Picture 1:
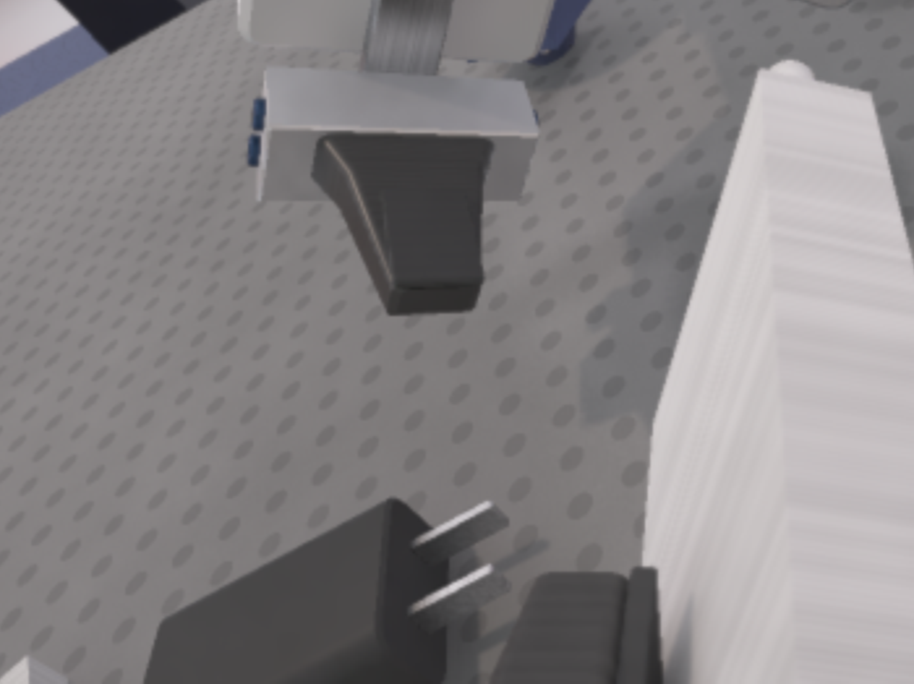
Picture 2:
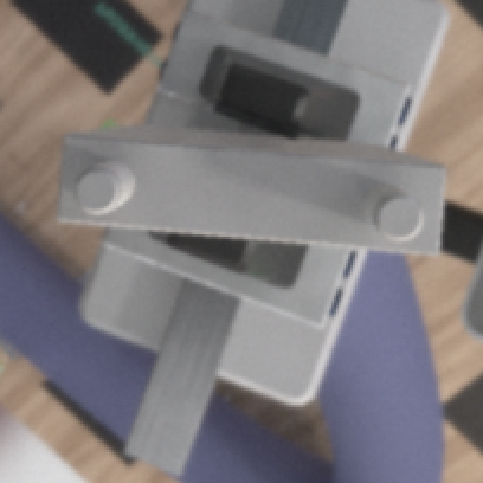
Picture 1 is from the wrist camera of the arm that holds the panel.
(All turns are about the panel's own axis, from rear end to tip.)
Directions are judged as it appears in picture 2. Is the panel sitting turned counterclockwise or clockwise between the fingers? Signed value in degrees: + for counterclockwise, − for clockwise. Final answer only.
15
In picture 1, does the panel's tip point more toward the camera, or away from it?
Away
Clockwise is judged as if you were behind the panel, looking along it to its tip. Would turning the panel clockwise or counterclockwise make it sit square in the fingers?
Counterclockwise
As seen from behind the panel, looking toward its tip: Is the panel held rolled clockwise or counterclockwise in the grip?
Clockwise
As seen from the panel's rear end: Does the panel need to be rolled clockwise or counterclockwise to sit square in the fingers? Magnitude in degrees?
Counterclockwise, 15°
